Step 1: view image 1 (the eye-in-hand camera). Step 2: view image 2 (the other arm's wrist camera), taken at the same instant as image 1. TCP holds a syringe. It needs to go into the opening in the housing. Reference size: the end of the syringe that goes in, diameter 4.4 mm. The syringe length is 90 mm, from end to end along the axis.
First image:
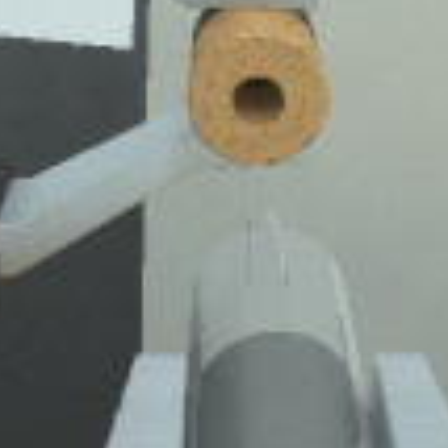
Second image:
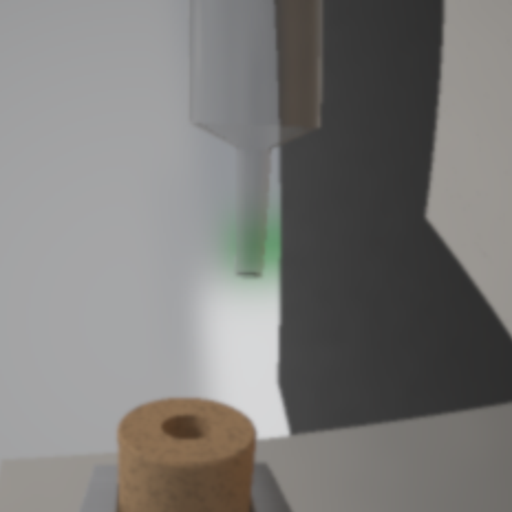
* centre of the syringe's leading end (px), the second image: (248, 275)
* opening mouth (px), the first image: (258, 100)
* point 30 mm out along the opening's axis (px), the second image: (192, 214)
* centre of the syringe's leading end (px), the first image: (262, 217)
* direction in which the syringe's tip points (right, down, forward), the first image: [-0.01, -0.32, 0.95]
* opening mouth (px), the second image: (187, 426)
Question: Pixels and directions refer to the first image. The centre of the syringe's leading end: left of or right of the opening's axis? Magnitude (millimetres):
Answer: left, 0.6 mm
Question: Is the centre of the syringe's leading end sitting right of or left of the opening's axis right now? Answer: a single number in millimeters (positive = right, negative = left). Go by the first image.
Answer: -0.6
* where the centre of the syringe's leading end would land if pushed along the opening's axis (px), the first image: (257, 150)
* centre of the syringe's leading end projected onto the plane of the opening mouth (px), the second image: (239, 425)
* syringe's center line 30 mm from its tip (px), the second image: (254, 40)
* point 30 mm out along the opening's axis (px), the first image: (265, 188)
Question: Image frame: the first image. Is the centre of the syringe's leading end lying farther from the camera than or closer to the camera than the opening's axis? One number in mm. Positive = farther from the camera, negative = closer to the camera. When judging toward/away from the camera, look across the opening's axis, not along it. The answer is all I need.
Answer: 7.5
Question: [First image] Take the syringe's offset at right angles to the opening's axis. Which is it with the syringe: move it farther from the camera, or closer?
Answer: Move it closer to the camera, 7.5 mm.
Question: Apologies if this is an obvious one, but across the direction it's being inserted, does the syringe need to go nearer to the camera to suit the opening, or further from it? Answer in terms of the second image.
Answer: nearer
